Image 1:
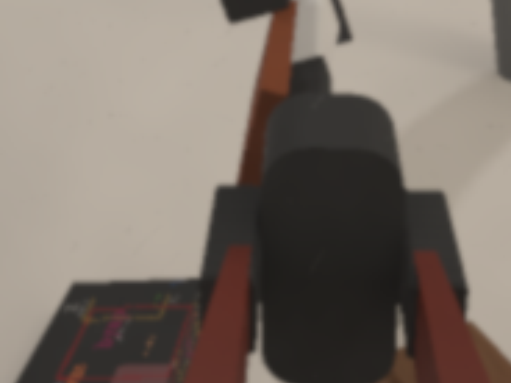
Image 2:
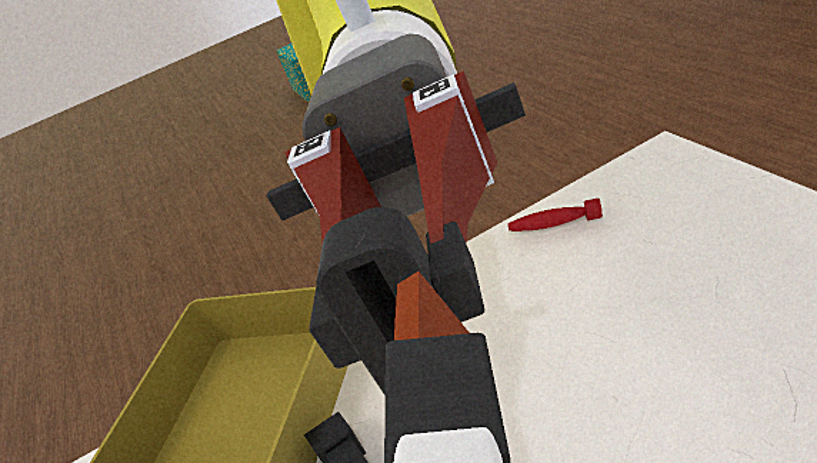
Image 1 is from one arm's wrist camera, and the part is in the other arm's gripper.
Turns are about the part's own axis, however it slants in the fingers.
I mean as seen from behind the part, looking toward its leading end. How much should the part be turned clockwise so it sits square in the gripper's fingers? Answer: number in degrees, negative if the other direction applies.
31
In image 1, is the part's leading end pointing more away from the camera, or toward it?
Toward
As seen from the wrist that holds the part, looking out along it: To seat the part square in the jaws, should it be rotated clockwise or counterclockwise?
Clockwise
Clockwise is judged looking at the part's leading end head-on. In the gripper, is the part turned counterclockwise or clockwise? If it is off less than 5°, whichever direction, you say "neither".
Clockwise
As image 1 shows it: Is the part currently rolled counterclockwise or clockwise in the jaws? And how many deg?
31° clockwise
